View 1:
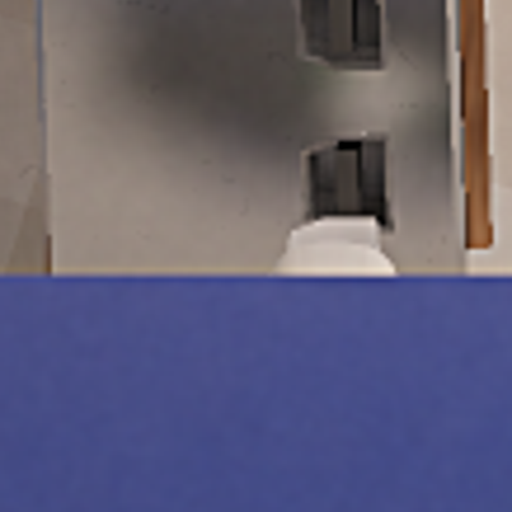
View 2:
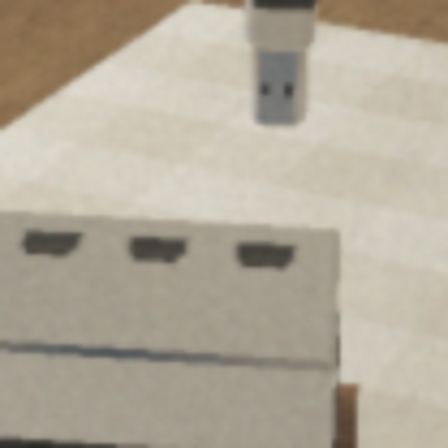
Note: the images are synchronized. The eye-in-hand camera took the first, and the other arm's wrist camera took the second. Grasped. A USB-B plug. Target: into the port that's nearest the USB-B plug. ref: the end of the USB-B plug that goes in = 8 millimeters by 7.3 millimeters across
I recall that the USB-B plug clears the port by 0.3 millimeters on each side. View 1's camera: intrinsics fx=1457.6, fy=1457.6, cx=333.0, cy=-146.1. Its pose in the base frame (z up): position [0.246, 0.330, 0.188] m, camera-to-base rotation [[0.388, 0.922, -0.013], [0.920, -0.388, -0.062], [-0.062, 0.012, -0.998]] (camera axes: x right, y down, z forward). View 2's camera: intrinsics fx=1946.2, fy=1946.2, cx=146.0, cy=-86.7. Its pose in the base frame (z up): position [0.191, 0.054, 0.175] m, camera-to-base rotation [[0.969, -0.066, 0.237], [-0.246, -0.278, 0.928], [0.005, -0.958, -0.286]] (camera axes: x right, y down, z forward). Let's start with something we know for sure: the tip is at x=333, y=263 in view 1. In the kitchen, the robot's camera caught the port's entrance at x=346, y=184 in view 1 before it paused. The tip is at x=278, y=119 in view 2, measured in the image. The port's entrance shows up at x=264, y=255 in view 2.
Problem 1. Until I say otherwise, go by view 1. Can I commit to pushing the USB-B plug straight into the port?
No. Tilt the USB-B plug's rear end 4° to the left, pivoting on its tip. Roll it 2° anticlockwise, as seen from its rear end. Shift the USB-B plug 1.5 mm toward the top of the picture. Then guide it straight in.
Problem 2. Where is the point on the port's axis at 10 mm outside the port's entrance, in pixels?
x=340, y=209
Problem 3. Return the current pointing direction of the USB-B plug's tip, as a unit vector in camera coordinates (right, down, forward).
[0.00, 0.00, 1.00]
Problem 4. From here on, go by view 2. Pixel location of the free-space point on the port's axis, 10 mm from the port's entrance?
x=266, y=195
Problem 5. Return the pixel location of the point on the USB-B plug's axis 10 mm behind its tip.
x=279, y=54
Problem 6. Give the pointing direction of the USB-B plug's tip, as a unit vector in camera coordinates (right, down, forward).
[0.00, 0.97, 0.22]
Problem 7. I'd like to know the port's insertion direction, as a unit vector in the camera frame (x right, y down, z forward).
[0.00, 0.96, 0.29]
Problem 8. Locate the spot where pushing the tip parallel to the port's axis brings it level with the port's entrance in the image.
x=274, y=256
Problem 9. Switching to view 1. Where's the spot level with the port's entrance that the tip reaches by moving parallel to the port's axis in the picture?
x=347, y=199
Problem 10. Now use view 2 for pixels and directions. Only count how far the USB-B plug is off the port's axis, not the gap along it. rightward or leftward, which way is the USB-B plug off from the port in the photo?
rightward
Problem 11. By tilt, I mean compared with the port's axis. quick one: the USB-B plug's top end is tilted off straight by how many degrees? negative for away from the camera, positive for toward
-4°
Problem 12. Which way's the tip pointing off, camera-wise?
Toward the camera.
